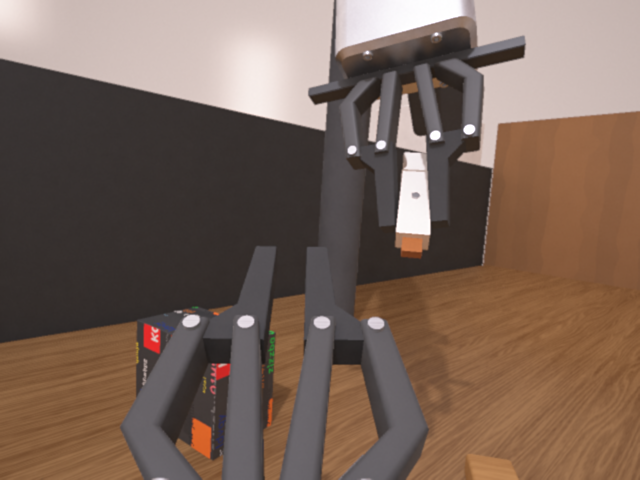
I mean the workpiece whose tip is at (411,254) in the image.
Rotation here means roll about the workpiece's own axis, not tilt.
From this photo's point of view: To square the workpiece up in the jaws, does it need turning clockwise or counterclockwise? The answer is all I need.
counterclockwise
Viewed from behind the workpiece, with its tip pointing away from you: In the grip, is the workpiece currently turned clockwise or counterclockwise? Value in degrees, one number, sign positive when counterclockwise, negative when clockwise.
14
